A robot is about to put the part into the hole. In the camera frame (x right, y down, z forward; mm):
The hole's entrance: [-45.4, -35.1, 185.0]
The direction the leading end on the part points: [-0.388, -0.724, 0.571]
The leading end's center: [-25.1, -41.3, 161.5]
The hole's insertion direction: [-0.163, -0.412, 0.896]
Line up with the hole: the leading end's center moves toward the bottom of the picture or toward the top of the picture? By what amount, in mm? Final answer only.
15.4 mm down
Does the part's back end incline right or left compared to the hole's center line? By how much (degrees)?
14° right
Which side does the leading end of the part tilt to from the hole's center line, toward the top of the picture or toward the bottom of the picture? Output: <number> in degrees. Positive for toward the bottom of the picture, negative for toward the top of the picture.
-25
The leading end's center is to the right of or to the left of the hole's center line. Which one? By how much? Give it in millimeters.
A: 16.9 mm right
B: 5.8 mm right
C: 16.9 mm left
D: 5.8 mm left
A
